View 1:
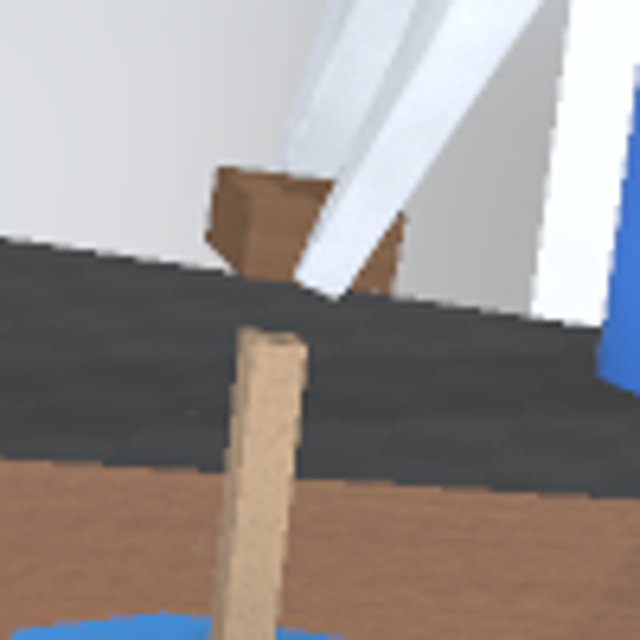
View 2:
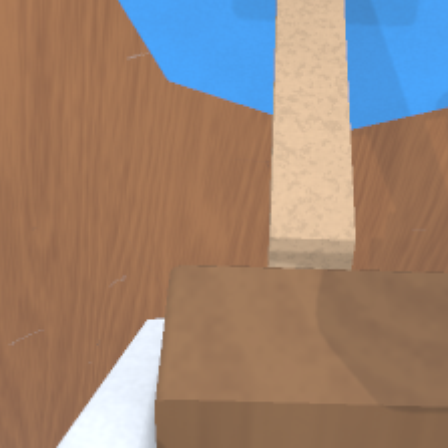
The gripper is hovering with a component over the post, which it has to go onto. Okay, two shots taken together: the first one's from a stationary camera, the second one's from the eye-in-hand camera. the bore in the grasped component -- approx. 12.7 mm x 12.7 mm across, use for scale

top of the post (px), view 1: (273, 337)
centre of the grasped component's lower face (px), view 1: (297, 267)
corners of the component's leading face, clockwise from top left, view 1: (202, 241), (350, 258), (394, 294), (241, 277)
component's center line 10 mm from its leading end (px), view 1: (306, 214)
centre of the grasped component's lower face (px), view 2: (308, 352)
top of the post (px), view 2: (310, 263)
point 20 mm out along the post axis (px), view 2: (311, 429)
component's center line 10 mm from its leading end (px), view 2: (309, 442)
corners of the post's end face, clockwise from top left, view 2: (270, 237), (355, 240), (348, 289), (267, 286)
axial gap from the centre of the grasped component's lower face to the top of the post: 13.2 mm
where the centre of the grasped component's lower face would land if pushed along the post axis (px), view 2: (307, 247)
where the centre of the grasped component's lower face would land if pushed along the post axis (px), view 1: (289, 338)
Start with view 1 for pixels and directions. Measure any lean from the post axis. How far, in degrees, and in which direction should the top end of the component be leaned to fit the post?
3° to the left
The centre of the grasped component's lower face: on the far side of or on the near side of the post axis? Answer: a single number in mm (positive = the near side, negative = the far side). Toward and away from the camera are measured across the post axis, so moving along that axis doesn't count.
-1.4
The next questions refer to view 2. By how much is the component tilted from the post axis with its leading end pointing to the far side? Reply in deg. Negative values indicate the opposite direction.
3
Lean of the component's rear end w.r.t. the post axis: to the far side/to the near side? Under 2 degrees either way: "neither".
near side
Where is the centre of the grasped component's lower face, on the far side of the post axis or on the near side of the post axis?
near side
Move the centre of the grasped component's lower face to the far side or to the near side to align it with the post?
far side
